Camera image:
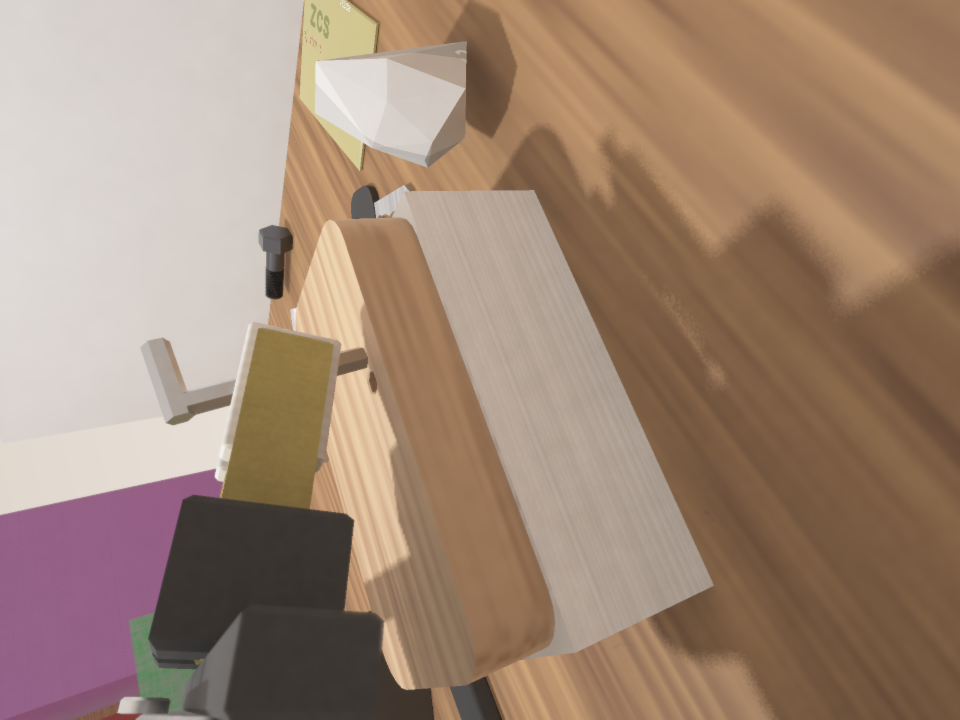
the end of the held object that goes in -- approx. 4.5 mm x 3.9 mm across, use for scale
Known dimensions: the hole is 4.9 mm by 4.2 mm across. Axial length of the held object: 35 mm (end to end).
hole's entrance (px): (372,382)
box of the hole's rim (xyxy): [367, 371, 376, 393]
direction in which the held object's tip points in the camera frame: [0.81, -0.24, 0.53]
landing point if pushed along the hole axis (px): (377,355)
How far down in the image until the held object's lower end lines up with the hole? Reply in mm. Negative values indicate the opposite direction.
+5.0
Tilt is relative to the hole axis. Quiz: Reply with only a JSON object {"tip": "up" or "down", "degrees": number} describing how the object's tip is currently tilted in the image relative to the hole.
{"tip": "up", "degrees": 6}
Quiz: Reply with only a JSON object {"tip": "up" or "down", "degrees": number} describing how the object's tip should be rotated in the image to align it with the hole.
{"tip": "down", "degrees": 6}
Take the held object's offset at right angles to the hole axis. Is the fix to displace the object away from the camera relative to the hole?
Yes
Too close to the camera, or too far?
Too close.
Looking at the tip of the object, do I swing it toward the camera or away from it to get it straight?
Toward
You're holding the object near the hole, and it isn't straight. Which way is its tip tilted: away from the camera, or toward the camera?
away
